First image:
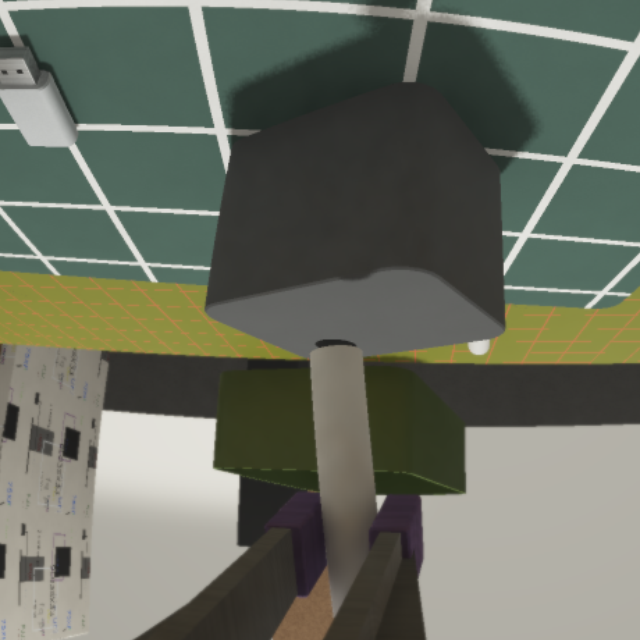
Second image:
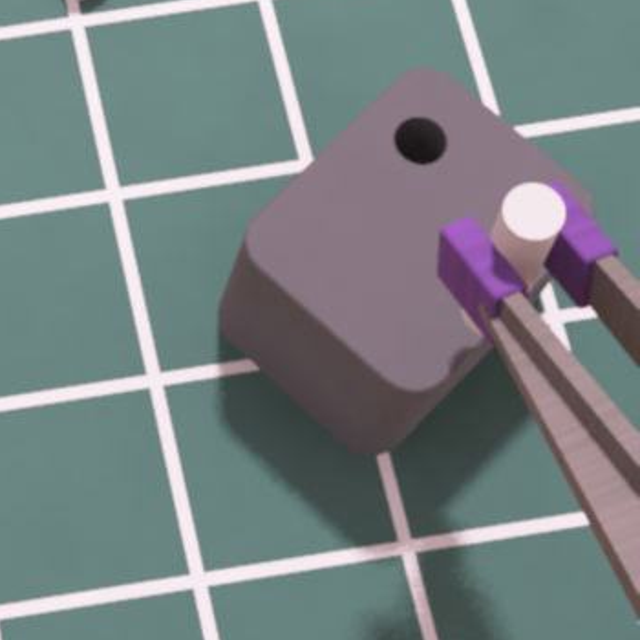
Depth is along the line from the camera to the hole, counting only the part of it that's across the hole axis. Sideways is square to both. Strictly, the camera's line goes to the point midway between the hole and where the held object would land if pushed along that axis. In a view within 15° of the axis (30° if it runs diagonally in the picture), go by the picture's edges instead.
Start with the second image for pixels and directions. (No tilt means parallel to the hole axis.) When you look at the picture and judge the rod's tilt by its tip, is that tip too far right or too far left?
The tip is too far right.
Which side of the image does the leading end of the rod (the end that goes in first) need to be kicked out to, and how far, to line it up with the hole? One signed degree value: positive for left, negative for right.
4°
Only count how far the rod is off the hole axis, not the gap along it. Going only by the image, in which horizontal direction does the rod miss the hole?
Rightward
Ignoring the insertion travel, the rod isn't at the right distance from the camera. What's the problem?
It's too close to the camera.
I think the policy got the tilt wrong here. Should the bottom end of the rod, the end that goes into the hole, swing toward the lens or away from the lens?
toward
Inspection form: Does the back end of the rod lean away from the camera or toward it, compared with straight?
The back end leans 6° toward the camera.
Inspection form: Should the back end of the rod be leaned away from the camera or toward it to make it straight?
The back end should be leaned 6° away from the camera.
